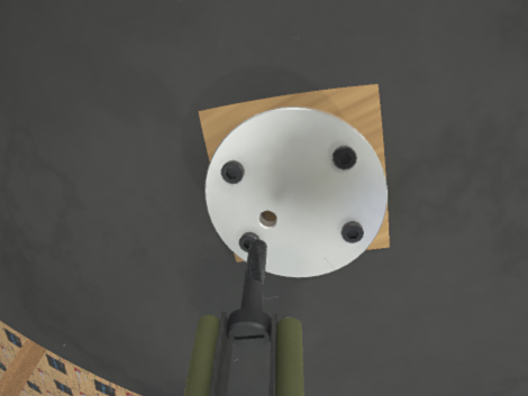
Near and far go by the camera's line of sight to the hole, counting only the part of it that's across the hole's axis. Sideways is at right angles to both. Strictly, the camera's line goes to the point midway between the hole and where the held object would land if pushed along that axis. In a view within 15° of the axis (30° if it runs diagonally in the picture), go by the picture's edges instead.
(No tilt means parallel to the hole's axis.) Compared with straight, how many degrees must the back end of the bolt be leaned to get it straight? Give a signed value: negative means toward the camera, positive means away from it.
-8°
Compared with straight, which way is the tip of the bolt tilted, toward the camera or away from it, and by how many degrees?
Toward the camera, 8°
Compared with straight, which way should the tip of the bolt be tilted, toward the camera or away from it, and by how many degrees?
Away from the camera, 8°
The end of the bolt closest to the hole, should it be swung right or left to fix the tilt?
It should be swung right.
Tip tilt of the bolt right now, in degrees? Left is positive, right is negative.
+9°
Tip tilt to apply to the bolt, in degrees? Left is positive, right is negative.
-9°
